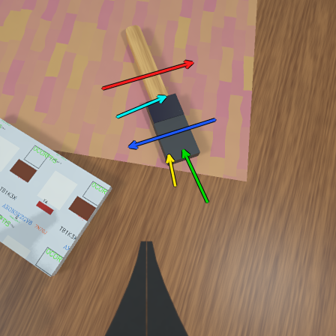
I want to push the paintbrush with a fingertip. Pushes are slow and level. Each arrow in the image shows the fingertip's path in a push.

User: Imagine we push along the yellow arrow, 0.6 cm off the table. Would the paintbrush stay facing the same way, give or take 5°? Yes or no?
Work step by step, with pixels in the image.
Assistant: The push goes from [175, 185] to [169, 155].
In the image, it goes mostly up.
The center of mass is at [159, 98].
The push's line passes through the center of mass.
Pushing up, through the center of mass, slides it with almost no turn.
Answer: Yes
